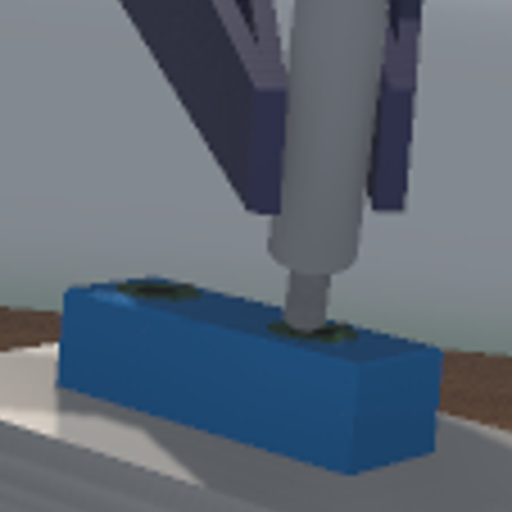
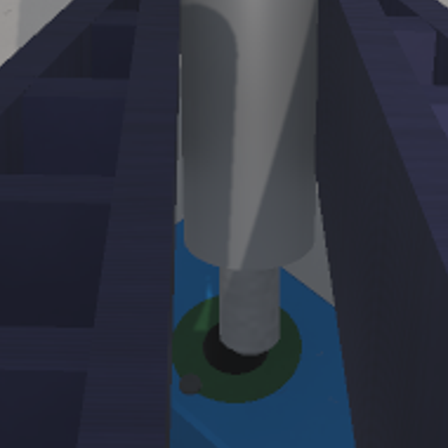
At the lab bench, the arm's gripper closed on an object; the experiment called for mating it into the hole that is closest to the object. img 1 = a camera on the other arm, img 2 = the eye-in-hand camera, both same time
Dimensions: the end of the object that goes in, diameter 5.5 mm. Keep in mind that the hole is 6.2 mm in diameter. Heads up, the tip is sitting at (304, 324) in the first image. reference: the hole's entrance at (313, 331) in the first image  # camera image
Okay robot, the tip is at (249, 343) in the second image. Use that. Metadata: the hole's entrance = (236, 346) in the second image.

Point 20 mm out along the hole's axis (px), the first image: (328, 177)
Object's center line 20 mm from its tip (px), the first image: (319, 188)
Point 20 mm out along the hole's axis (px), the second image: (227, 202)
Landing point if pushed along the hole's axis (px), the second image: (249, 348)
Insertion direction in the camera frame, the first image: [-0.09, 0.99, -0.04]
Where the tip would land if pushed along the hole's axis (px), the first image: (303, 330)
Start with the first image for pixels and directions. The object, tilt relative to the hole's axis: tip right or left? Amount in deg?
Left, 1°
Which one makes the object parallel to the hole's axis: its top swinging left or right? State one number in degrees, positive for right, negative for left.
-1
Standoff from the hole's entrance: 1 mm
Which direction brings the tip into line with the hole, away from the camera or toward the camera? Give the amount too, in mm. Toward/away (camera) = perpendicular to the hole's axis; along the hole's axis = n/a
0 mm
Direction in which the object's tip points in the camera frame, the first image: [-0.11, 0.94, 0.32]
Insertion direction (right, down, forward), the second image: [0.06, 0.77, 0.63]
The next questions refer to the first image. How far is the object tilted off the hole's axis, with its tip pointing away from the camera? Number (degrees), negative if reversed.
21
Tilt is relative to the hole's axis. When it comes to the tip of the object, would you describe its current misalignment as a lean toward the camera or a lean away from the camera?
Away
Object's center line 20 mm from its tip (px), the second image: (248, 145)
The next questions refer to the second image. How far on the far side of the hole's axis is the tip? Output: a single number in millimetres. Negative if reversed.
0
